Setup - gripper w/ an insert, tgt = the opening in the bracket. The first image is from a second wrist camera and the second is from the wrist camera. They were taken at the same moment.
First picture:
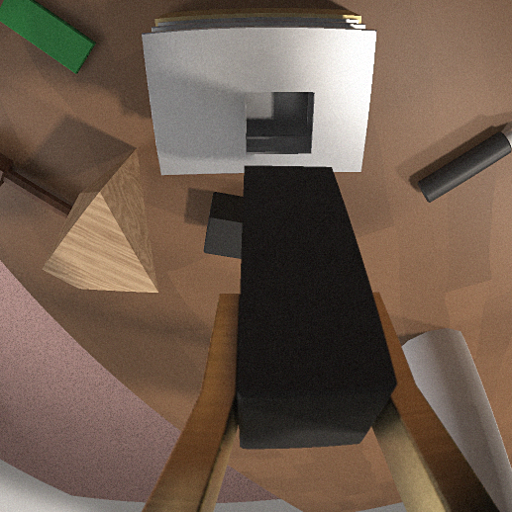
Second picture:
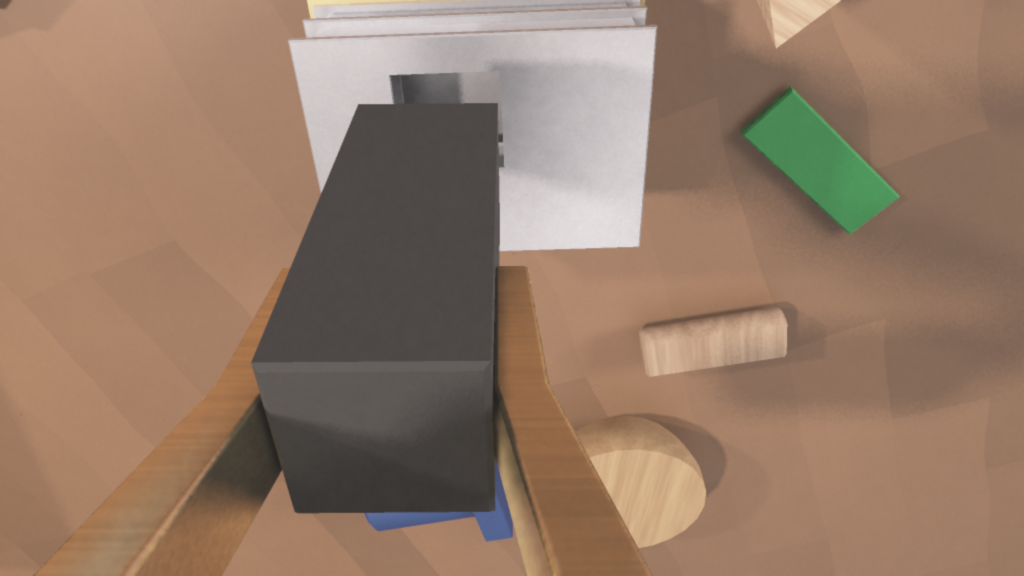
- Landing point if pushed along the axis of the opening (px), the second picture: [446, 88]
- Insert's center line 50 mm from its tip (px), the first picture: [301, 340]

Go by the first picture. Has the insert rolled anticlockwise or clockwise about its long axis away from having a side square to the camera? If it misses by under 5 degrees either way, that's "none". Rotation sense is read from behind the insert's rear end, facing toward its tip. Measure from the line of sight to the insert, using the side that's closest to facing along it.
Clockwise
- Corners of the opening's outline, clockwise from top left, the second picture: [388, 75], [499, 71], [504, 171], [402, 174]
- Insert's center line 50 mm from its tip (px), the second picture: [402, 338]

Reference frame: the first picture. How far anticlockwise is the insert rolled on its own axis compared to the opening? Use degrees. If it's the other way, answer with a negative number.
-2

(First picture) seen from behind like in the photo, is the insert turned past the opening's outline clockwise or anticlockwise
clockwise

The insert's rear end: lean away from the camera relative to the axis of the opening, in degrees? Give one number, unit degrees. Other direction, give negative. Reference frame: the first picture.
0

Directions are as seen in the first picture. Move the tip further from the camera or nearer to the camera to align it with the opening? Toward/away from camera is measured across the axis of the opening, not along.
Nearer

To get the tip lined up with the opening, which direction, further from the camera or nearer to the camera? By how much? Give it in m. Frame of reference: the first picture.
Nearer, 0.0088 m
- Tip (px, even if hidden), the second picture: [433, 164]

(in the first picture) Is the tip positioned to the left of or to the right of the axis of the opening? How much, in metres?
Left, 0.0015 m

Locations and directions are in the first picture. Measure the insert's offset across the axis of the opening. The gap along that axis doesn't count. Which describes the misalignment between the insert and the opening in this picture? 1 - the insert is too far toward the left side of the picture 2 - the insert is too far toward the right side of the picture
1
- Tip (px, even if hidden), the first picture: [285, 201]
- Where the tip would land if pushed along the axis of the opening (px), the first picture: [278, 145]
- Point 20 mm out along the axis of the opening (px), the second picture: [443, 164]
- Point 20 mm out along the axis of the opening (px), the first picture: [283, 147]
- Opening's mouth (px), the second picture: [449, 125]
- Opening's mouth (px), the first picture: [279, 124]
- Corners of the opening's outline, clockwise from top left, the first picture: [244, 92], [314, 92], [311, 153], [246, 154]

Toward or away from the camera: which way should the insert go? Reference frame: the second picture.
Away from the camera

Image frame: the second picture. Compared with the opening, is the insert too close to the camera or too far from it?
Too close
